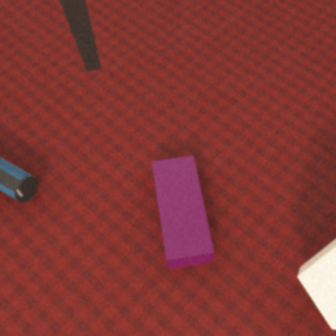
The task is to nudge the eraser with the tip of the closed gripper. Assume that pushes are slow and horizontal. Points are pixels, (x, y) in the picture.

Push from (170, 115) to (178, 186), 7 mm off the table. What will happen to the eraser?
It slides along with almost no turn.
